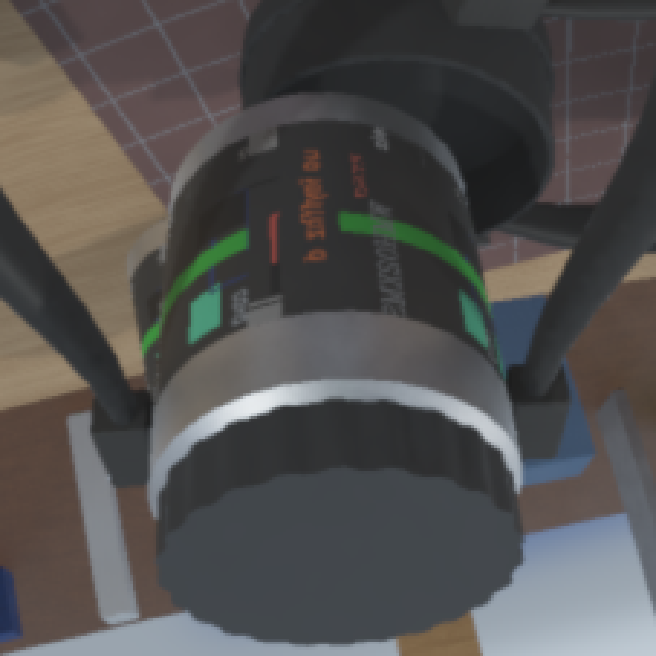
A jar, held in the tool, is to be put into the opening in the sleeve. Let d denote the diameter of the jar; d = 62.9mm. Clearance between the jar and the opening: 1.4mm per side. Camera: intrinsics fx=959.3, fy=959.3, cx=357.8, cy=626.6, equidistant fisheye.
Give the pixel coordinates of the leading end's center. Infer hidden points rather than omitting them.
(317, 207)
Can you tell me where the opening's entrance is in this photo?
(395, 164)
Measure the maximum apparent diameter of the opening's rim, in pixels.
306 px
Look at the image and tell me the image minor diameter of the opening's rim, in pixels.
185 px
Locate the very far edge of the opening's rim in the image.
(387, 246)
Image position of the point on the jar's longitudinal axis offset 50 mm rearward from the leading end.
(328, 383)
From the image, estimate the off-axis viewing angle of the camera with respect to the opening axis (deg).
51 degrees
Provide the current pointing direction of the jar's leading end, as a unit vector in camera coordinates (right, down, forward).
[-0.07, -0.91, 0.42]
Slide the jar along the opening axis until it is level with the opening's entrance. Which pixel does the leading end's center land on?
(319, 174)
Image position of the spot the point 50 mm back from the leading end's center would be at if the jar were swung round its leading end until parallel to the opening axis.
(305, 416)
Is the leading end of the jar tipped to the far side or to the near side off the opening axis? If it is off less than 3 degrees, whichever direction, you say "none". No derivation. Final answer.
Far side
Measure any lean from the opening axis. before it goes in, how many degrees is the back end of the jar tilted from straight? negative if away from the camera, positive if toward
+14°
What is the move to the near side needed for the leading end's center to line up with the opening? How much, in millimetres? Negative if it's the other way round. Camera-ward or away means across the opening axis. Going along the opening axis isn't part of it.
5
